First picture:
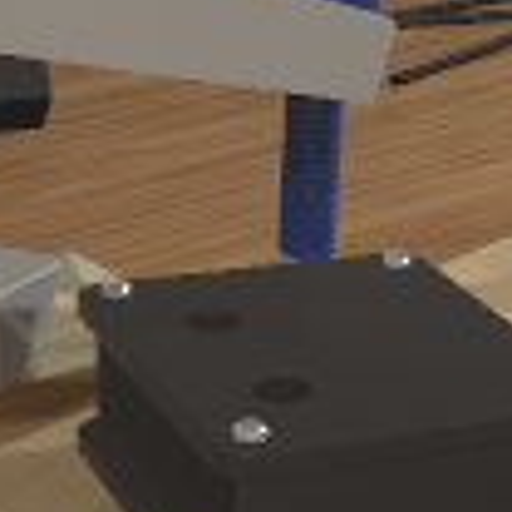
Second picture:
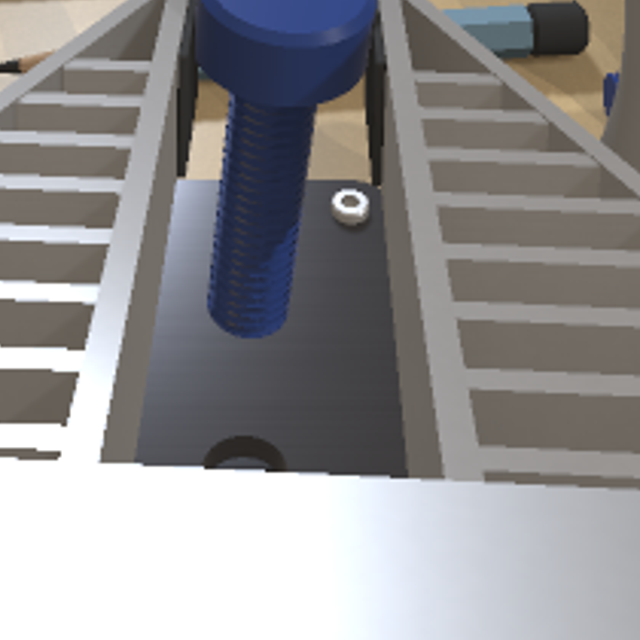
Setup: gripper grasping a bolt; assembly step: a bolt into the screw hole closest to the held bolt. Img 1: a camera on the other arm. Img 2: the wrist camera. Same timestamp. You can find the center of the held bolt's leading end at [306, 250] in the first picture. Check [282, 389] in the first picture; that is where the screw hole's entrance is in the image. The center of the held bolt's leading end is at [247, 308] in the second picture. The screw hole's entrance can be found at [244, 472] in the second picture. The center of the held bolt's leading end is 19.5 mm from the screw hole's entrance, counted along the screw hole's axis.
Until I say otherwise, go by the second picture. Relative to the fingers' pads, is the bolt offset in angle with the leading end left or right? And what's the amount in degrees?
Left, 4°

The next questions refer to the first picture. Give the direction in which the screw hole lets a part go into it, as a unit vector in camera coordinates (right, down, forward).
[-0.07, 0.95, 0.31]

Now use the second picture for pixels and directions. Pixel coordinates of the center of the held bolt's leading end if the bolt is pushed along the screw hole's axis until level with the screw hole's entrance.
[245, 448]

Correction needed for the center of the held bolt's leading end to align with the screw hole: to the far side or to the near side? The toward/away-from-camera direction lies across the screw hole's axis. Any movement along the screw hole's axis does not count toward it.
Near side

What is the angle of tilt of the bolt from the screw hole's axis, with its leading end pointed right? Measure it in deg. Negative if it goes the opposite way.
-4

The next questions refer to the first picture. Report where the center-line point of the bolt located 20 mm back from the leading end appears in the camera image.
[314, 106]

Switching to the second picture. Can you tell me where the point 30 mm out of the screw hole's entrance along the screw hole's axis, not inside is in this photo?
[248, 247]

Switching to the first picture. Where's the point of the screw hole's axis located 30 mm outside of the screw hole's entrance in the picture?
[288, 174]

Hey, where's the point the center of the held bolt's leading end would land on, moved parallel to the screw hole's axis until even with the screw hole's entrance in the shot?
[302, 387]

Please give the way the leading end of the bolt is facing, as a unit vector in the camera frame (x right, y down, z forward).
[-0.11, 0.92, 0.38]

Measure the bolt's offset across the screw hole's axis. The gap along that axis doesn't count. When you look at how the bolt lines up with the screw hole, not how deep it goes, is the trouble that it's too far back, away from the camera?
Yes

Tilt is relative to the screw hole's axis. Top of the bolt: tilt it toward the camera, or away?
Away

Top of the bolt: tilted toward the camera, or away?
Toward
